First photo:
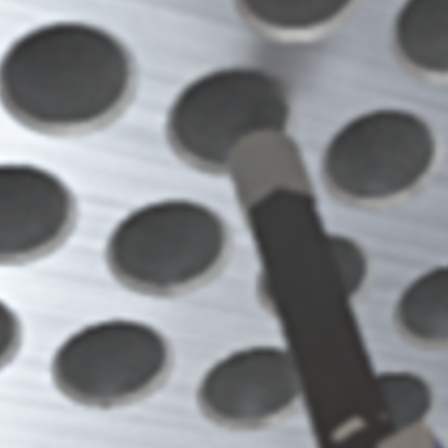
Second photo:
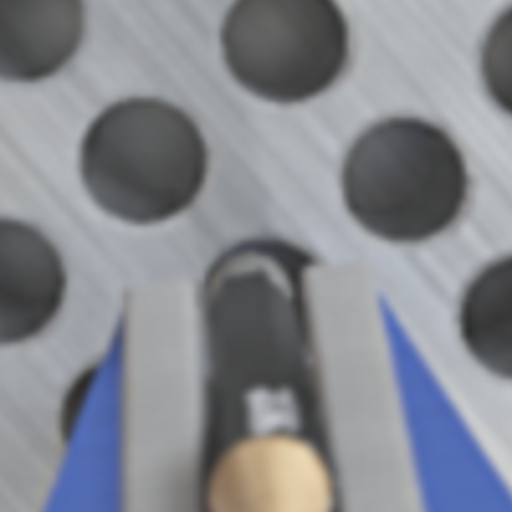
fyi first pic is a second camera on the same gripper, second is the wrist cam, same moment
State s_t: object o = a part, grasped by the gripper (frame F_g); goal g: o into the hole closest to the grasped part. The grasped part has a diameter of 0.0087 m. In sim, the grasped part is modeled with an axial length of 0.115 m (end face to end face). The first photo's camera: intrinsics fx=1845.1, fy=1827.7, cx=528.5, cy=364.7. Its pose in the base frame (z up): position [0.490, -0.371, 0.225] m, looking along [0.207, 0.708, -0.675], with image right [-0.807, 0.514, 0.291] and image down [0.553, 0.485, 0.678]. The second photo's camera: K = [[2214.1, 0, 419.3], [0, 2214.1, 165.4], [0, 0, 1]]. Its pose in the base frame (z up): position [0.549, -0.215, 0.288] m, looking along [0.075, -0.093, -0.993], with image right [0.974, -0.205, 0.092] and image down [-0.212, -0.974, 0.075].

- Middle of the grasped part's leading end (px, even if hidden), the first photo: [262, 154]
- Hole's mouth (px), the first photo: [232, 122]
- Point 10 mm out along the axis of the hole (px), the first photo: [248, 173]
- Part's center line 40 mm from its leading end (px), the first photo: [339, 388]
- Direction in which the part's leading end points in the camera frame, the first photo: [-0.29, -0.68, 0.67]
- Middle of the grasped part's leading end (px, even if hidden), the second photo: [248, 293]
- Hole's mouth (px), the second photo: [264, 301]
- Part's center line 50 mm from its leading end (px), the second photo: [257, 372]
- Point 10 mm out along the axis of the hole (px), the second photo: [266, 314]
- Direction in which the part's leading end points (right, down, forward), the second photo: [-0.09, -0.07, 0.99]
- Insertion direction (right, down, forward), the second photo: [-0.09, -0.08, 0.99]
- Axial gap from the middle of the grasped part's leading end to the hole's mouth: 6 mm
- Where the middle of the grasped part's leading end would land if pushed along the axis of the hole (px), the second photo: [248, 286]
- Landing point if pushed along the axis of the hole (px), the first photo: [252, 125]
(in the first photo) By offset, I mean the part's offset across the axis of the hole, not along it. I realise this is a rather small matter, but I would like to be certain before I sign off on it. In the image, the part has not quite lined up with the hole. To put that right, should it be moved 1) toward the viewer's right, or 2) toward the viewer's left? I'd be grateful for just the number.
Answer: 2
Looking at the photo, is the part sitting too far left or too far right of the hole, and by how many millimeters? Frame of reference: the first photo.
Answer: Too far right, 2 mm
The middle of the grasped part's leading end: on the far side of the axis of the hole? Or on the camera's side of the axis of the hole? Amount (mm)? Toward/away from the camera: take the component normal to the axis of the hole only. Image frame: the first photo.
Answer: Far side, 1 mm
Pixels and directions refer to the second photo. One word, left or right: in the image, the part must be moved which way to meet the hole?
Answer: right
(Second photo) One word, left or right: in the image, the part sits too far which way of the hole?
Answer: left
